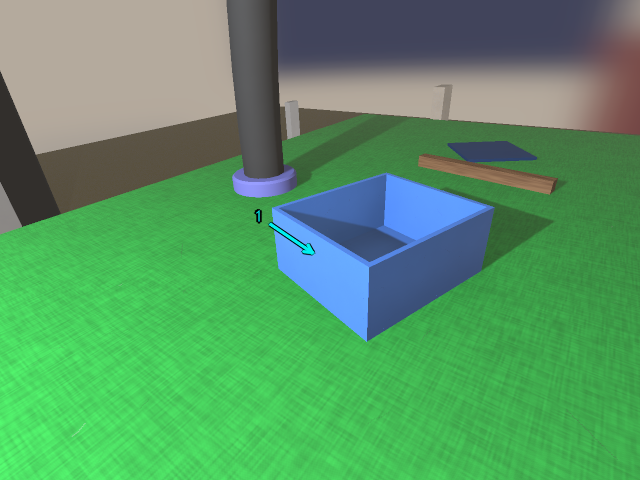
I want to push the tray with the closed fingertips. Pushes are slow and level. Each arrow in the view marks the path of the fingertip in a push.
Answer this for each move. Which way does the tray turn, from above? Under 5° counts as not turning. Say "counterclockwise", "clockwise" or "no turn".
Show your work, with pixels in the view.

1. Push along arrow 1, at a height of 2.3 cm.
Center of mass: (378, 247)
Path: (270, 224) to (312, 252)
Looking along the push, its line passes 4.9 cm right of the center of mass.
Pushing on the right turns it counterclockwise.
Answer: counterclockwise
